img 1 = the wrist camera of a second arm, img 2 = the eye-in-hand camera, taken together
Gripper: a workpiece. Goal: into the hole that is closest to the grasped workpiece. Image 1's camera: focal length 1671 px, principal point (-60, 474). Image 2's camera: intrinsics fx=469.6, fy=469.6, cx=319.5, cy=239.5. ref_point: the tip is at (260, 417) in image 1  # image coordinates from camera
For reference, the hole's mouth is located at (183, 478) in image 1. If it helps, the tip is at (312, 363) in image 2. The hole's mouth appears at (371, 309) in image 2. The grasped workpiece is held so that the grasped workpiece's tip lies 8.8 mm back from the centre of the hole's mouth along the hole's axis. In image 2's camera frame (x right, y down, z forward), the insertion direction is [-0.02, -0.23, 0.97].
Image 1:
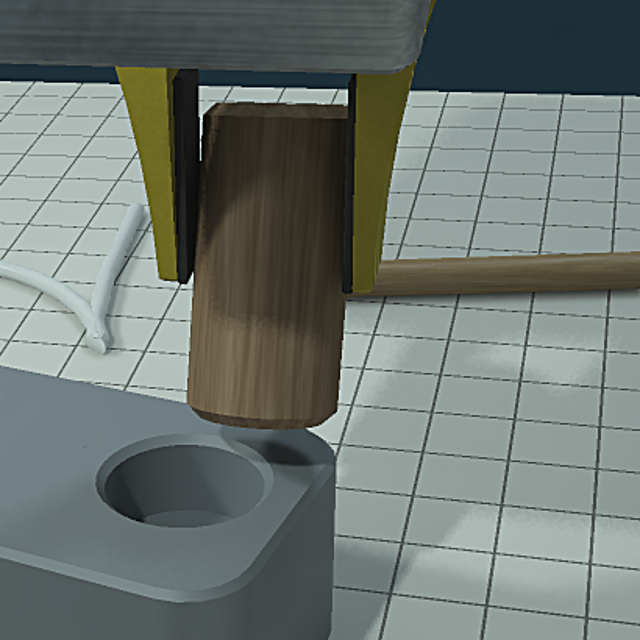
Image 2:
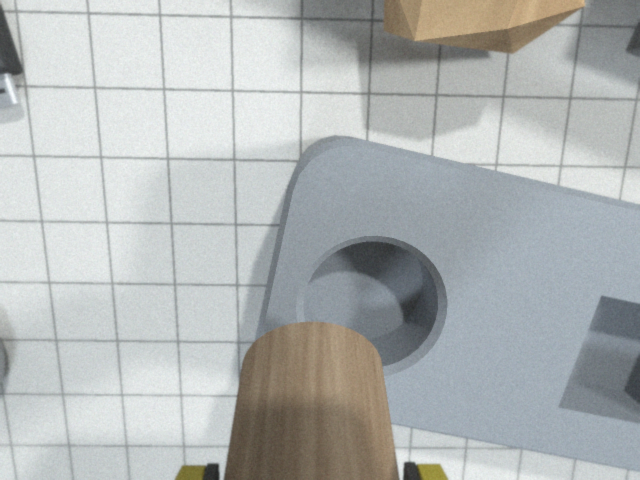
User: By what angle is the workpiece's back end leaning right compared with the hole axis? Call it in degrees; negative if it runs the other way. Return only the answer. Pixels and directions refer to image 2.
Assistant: -3

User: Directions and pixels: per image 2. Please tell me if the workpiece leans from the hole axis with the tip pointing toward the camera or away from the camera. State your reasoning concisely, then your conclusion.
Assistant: If it were straight, the workpiece would be seen about 28° from end-on
It's seen about 49° from end-on
Its back end leans 49 - 28 = 21° away from the camera, so its tip points toward the camera
Answer: Toward

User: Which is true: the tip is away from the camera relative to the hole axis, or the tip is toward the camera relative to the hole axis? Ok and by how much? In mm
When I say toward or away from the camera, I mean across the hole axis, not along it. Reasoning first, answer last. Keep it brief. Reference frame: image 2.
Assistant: Image 2: tip at (312, 363), hole at (371, 309)
Image 1: tip at (260, 417), hole at (183, 478)
Let g be the gap along the axis, d the offset away from image 2's camera, and s the offset to the right in image 2
s ≈ -12.0 mm
In image 2 it looks 5.7 mm out along the axis: 0.39 g + 0.91 d + 0.16 s = 5.7
In image 1 it looks 9.4 mm out along the axis: 0.85 g + 0.53 d + 0.04 s = 9.4
Solving: g = 8.7 mm, d = 4.6 mm
Answer: Away, 4.6 mm

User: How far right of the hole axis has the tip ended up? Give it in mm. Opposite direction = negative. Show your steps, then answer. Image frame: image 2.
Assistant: Tip at (312, 363), hole at (371, 309)
Gap along the axis ≈ 8.8 mm
Pushed straight in, it lands at (312, 341)
Its miss has a component of 63.5 px left
Scale that way ≈ 5.28 px/mm
Offset = 63.5 / 5.28 = 12.0 mm
Answer: -12.0

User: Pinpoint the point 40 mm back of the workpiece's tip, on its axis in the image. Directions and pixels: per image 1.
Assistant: (277, 163)

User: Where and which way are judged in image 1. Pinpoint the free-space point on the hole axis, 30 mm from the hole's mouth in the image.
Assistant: (179, 312)

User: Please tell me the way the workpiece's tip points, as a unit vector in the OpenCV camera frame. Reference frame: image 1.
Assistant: [-0.02, 0.98, 0.22]

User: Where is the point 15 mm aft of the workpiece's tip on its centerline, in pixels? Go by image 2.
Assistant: (311, 443)

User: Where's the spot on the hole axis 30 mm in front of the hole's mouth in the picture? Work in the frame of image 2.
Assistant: (401, 399)

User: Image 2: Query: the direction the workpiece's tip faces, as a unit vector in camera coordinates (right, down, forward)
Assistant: [-0.01, -0.56, 0.83]

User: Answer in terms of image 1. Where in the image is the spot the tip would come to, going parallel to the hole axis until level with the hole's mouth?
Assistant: (260, 464)

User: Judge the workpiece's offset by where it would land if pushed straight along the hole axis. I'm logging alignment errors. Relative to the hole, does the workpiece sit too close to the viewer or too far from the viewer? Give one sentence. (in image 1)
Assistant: It sits too far from the viewer.

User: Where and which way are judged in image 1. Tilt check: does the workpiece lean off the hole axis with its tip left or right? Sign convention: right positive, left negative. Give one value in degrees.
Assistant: -4

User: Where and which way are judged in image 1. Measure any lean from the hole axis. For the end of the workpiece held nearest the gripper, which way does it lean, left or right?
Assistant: right
